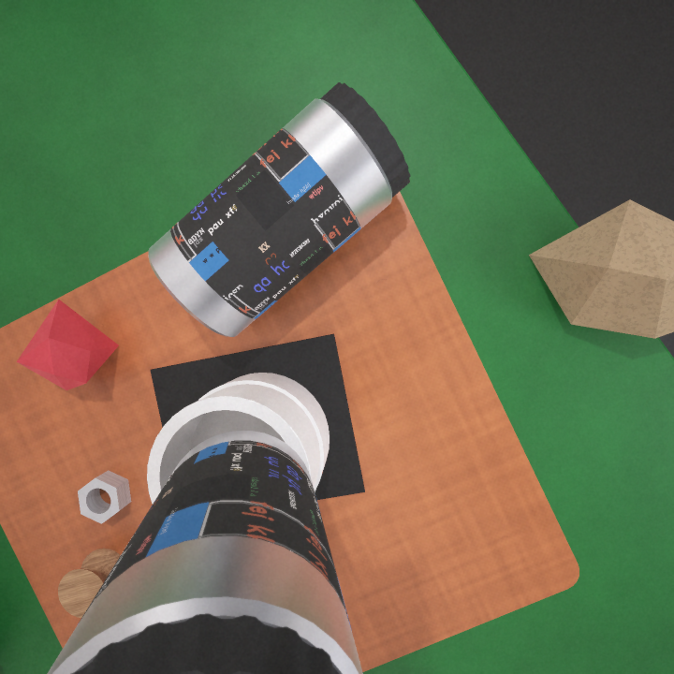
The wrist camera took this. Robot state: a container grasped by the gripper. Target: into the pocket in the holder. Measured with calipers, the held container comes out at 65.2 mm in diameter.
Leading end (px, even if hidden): (241, 500)
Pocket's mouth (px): (227, 479)
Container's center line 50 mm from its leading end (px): (231, 564)
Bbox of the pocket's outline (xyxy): [159, 410, 297, 548]
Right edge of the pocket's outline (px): (297, 481)
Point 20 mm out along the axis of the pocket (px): (211, 497)
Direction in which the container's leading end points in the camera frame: [-0.17, -0.04, 0.98]
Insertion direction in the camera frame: [0.07, -0.05, 1.00]
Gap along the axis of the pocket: 9.5 mm
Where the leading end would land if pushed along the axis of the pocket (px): (247, 492)
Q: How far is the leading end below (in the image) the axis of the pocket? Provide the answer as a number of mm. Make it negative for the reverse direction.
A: 5.7
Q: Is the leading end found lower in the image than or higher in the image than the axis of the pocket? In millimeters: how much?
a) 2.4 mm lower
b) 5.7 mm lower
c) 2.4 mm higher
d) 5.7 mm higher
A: b
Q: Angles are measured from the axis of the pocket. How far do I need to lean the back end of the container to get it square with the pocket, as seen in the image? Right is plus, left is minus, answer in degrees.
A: -14°
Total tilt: 14 deg
